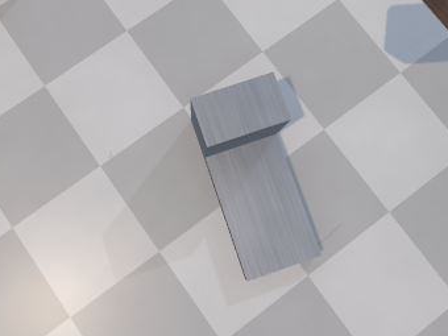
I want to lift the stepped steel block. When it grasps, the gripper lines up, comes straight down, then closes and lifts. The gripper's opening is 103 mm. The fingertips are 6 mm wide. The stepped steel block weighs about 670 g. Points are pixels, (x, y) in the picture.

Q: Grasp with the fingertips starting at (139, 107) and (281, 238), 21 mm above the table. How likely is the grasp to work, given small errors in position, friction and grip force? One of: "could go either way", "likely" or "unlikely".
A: unlikely
